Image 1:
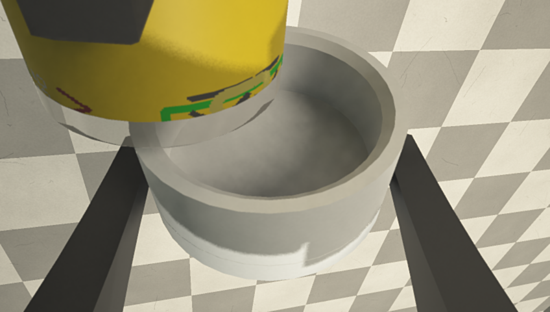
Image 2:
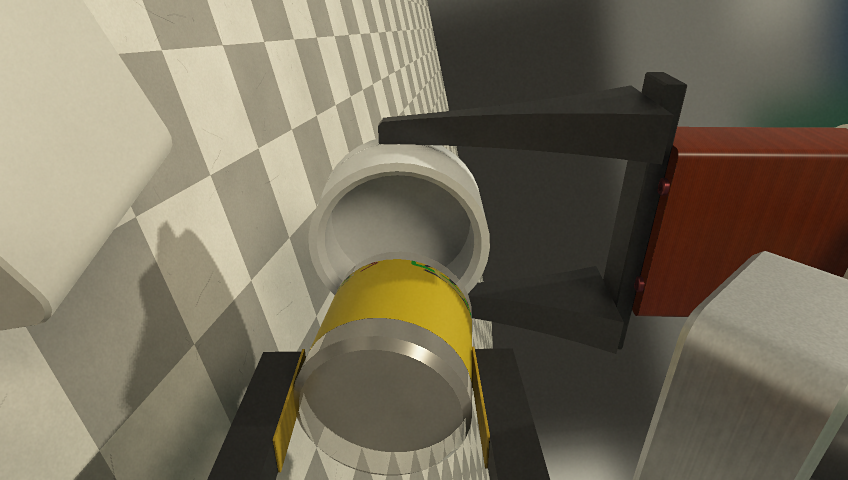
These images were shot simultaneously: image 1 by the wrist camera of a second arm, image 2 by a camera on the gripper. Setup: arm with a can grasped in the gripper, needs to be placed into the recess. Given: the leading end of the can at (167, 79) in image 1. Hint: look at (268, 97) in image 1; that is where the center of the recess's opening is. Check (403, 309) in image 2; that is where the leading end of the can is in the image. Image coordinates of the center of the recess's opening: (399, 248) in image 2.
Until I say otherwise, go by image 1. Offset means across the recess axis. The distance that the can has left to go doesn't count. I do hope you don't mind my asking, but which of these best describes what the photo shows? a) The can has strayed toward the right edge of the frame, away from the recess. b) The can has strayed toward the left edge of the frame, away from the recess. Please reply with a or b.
b
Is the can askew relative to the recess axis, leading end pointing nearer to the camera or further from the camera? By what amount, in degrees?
Nearer, 4°
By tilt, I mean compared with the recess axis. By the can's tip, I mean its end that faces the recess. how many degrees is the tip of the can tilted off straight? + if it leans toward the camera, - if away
+4°
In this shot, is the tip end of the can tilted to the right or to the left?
It's tilted to the left.
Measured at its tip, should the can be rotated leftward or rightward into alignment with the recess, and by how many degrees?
Rightward, 5°
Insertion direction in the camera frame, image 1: [0.00, 0.66, 0.75]
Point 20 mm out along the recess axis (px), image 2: (396, 286)
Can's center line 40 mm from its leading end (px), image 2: (383, 403)
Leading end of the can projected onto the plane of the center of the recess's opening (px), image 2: (404, 299)
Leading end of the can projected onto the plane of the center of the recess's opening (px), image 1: (172, 101)
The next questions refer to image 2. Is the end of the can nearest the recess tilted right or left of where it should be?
right
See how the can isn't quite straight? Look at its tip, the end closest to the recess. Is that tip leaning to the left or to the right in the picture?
Right
